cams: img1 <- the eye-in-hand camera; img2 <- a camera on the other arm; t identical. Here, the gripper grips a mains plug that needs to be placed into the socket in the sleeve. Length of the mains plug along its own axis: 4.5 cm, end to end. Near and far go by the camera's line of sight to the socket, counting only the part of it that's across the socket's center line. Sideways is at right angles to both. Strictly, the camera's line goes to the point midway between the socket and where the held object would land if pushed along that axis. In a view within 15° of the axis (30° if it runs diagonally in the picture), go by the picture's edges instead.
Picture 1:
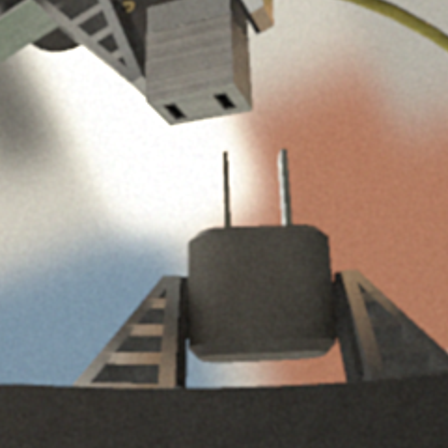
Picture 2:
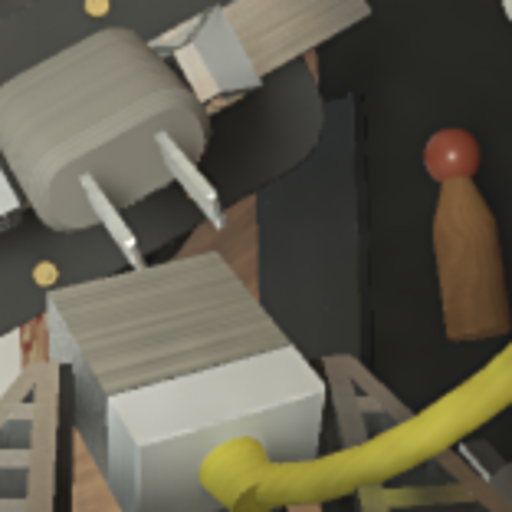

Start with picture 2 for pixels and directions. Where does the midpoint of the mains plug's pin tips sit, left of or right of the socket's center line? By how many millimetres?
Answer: 10.9 mm right
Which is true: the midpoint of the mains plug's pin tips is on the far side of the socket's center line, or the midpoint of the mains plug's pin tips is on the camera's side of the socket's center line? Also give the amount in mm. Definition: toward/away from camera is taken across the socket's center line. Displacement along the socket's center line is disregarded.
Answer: 7.2 mm to the far side
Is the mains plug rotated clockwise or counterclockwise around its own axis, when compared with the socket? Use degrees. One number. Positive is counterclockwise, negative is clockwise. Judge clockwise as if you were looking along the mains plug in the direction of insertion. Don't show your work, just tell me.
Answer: -21
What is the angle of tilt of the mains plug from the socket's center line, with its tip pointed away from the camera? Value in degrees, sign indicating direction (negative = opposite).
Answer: 1
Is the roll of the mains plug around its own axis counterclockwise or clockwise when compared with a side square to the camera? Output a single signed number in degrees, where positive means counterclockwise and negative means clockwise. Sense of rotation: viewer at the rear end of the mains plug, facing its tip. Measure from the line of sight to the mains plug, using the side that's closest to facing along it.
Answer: 10
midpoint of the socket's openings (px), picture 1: (199, 106)
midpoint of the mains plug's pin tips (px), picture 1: (253, 154)
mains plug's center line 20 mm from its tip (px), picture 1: (258, 241)
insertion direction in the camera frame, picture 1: [0.00, -0.87, 0.50]
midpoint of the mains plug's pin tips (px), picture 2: (178, 235)
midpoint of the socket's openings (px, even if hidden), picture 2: (133, 317)
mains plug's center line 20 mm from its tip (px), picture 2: (123, 163)
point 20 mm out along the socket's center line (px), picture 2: (77, 232)
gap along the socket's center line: 15.4 mm
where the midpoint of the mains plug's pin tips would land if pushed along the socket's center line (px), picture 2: (228, 299)
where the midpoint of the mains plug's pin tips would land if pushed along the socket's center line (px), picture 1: (250, 93)
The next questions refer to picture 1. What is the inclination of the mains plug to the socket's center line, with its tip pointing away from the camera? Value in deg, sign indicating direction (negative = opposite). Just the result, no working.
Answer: -1
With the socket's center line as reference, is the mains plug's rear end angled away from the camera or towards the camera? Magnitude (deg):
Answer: 1° away
